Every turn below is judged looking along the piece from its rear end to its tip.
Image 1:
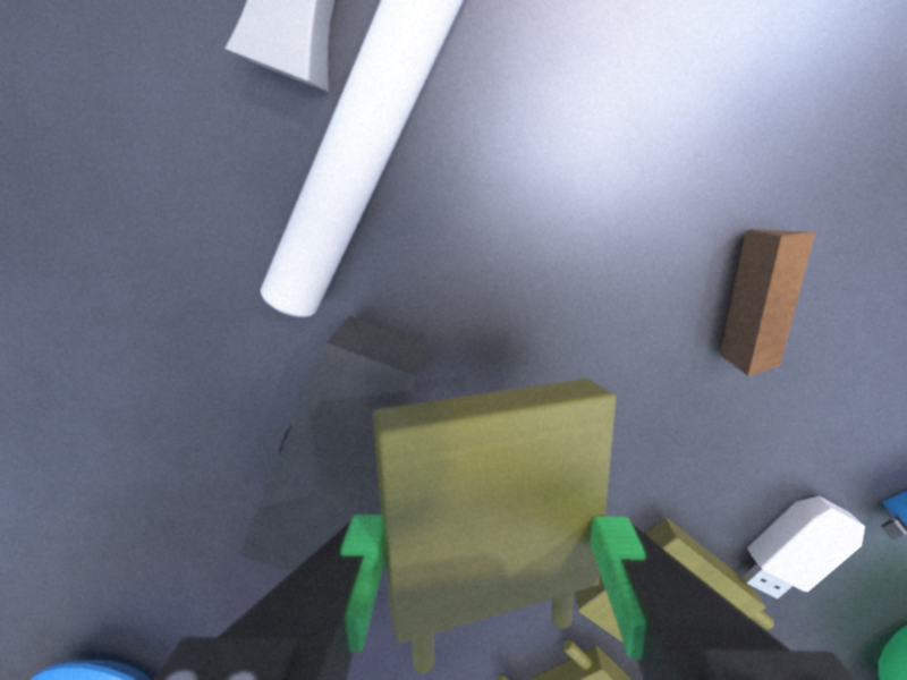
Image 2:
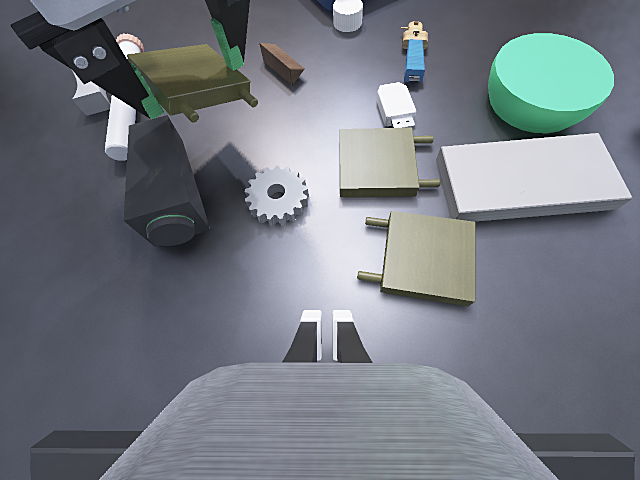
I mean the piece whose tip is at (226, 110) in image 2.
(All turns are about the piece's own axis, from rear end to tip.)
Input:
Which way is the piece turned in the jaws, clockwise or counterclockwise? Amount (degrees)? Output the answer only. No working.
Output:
20° counterclockwise
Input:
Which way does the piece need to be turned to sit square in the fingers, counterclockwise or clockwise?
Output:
Clockwise
